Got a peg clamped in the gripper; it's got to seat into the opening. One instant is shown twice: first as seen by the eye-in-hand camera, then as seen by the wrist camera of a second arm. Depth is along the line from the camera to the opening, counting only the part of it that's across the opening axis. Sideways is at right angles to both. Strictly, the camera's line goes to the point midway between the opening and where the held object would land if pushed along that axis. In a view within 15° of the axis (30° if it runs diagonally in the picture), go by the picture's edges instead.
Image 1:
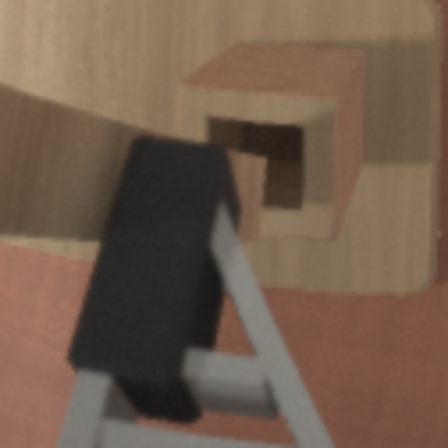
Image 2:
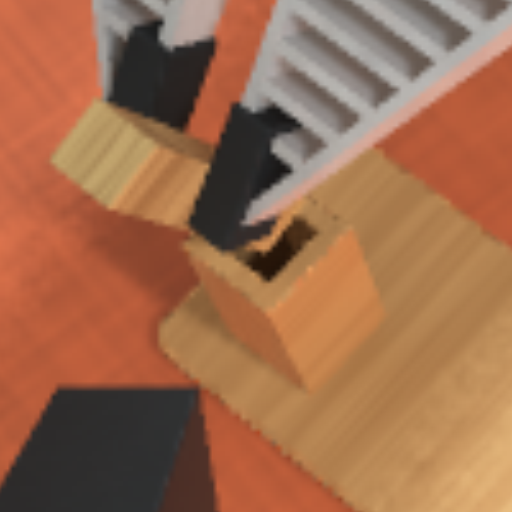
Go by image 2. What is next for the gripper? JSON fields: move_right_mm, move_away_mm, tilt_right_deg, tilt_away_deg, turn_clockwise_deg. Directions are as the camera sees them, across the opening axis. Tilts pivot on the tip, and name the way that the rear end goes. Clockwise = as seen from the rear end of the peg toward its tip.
{"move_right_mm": -0.9, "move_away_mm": 1.1, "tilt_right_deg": 13, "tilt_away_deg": 15, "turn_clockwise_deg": 0}
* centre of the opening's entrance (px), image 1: (254, 165)
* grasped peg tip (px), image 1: (217, 195)
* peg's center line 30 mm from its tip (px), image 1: (54, 170)
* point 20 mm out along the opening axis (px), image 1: (206, 228)
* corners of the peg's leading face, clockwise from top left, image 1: (178, 147), (266, 158), (258, 243), (168, 229)
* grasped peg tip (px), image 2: (261, 207)
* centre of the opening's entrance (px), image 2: (266, 235)
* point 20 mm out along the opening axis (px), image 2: (232, 165)
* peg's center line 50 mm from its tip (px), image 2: (107, 154)
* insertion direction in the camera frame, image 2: [0.01, 0.38, 0.92]
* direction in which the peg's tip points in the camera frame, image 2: [0.10, 0.06, 0.99]
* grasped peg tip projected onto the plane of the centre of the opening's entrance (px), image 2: (276, 240)
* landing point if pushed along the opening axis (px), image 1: (239, 167)
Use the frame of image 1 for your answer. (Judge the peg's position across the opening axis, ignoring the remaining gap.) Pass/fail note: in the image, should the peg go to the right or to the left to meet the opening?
To the right
